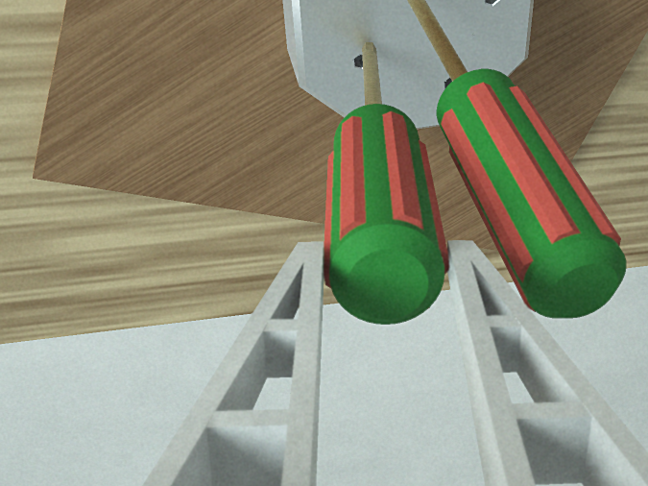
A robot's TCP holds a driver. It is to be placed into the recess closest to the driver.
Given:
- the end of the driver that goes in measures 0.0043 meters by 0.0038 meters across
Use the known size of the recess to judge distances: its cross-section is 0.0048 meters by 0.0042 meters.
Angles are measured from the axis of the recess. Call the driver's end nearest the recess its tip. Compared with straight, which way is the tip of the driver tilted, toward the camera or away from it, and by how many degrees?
Away from the camera, 16.7°

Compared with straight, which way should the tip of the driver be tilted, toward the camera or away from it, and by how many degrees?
Toward the camera, 16.7°

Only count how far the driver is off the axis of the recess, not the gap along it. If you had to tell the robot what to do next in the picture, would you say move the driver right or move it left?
I'd say move it left.

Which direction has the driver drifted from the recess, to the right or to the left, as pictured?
It has drifted to the right.

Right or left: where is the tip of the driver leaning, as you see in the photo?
right

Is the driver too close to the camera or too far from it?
Too close

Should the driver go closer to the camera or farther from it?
Farther

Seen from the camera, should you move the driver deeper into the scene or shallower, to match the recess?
Deeper

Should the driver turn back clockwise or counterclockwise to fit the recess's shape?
clockwise

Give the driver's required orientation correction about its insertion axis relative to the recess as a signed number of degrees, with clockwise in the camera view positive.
19.4°

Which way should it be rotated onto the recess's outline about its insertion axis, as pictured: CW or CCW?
CW
